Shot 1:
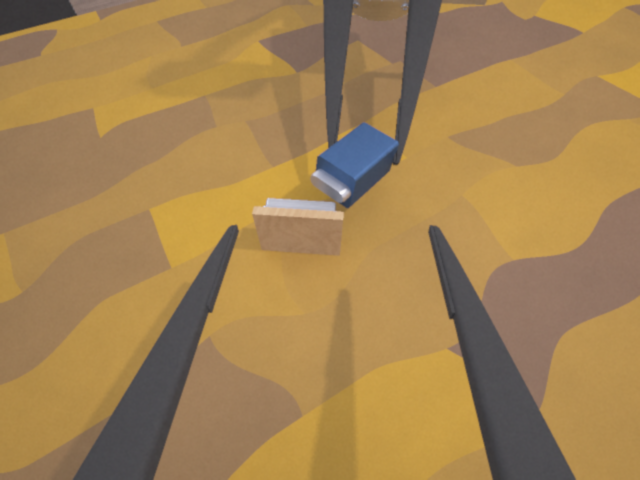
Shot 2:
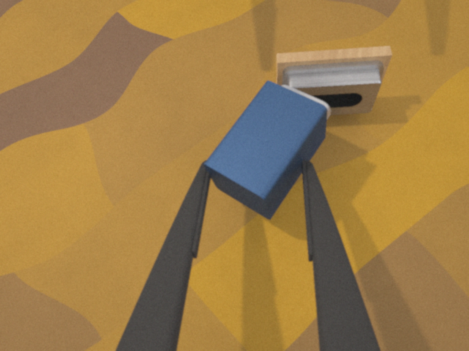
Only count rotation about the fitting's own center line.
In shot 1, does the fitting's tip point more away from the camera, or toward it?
Toward
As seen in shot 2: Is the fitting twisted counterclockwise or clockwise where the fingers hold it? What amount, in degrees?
6° counterclockwise
